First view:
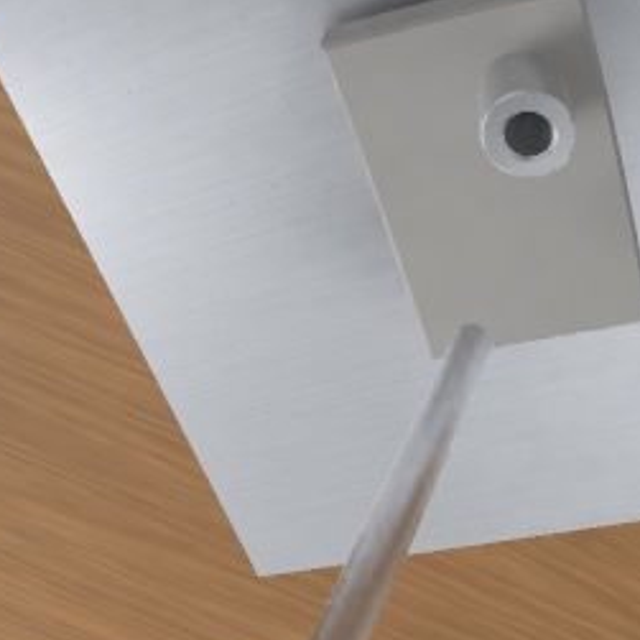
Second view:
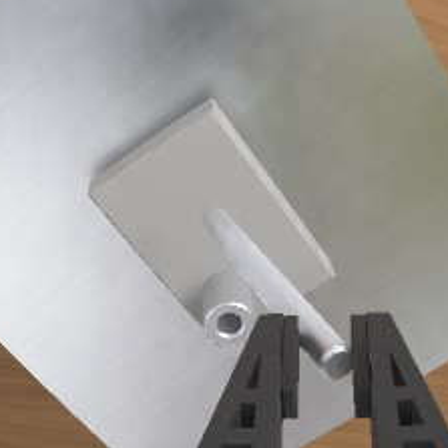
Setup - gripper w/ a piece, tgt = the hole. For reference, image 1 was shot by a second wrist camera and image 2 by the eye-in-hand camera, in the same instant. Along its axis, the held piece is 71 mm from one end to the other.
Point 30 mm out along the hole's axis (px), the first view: [543, 245]
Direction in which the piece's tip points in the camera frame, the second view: [-0.39, -0.40, 0.83]
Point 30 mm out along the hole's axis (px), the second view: [239, 400]
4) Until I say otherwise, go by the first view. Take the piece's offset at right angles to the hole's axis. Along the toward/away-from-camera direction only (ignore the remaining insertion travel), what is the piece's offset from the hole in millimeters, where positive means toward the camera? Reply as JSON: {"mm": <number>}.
{"mm": -29.4}
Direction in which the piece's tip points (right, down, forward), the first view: [0.39, -0.72, 0.58]
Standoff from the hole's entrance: 3.2 mm
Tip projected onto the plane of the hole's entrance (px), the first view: [475, 326]
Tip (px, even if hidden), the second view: [213, 219]
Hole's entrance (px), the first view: [528, 135]
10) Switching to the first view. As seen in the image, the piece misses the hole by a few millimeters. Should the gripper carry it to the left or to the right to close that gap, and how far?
To the right, 8.9 mm
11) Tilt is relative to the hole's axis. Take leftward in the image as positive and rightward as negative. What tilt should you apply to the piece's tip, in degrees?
14.3°
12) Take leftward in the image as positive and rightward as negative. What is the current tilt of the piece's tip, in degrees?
-14.3°
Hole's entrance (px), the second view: [229, 325]
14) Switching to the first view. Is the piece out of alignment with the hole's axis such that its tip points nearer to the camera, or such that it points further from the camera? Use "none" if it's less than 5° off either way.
none
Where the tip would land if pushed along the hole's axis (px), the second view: [213, 212]
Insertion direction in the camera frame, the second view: [-0.17, -0.52, 0.84]
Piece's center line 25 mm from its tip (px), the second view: [247, 258]
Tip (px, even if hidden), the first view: [475, 338]
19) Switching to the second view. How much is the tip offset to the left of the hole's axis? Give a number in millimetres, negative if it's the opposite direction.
0.8
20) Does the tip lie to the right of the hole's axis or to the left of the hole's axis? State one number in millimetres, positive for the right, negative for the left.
-0.8
